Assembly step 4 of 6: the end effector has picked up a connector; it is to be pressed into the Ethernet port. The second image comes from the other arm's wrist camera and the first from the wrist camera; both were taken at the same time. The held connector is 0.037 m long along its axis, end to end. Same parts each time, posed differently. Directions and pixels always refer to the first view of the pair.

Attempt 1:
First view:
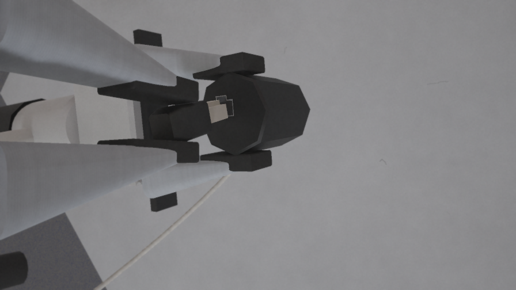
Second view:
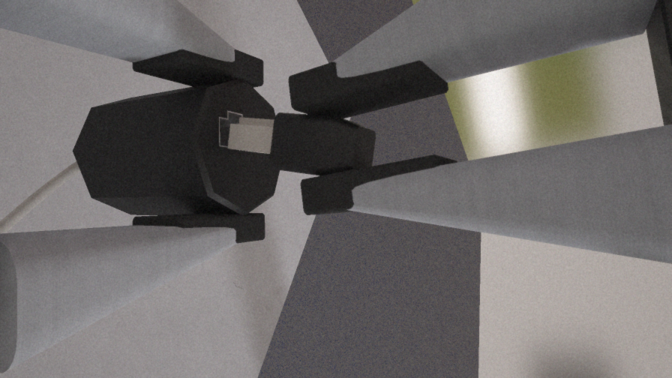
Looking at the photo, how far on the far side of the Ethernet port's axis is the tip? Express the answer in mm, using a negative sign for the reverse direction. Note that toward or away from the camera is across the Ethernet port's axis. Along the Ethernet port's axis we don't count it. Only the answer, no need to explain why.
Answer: 0.5
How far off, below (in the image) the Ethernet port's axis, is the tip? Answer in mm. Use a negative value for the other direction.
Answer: 1.5
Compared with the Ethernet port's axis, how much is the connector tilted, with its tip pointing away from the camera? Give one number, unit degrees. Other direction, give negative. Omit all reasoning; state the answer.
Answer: 1.0
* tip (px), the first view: (217, 111)
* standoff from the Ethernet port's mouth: 3.3 mm

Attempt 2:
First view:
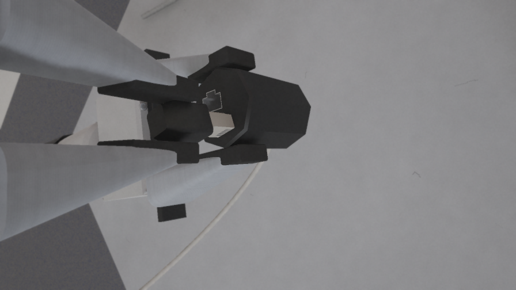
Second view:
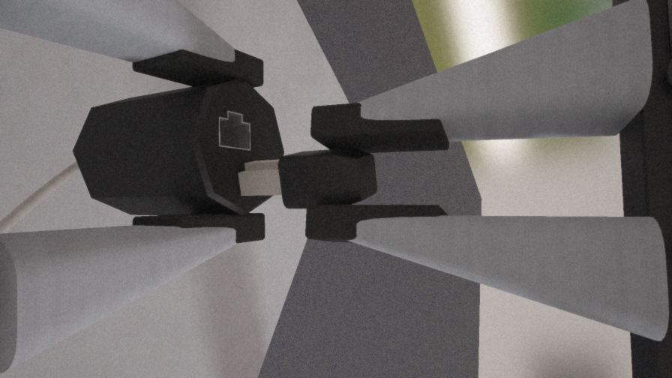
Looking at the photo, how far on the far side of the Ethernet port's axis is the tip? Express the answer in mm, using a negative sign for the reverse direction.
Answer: -10.5
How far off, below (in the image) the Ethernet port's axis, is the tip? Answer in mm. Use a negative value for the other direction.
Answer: 10.2
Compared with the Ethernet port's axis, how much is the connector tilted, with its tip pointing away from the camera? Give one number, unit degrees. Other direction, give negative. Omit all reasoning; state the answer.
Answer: 0.0
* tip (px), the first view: (224, 126)
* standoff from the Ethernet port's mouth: 0.2 mm

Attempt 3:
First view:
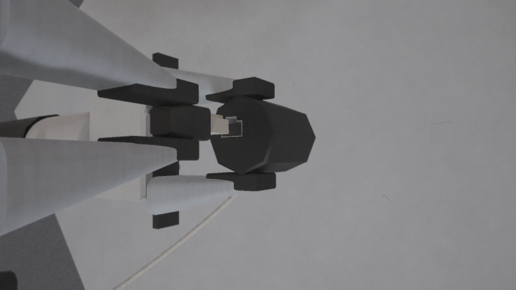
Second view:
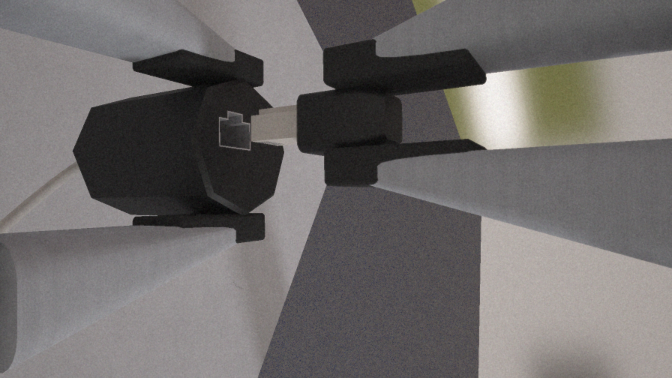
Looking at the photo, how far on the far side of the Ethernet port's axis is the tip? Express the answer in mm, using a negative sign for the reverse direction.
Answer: 0.0
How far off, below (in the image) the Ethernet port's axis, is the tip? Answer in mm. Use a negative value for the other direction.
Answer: 0.0
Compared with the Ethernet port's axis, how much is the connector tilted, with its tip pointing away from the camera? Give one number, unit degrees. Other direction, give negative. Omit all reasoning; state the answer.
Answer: 0.0
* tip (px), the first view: (219, 127)
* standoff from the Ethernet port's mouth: 10.2 mm
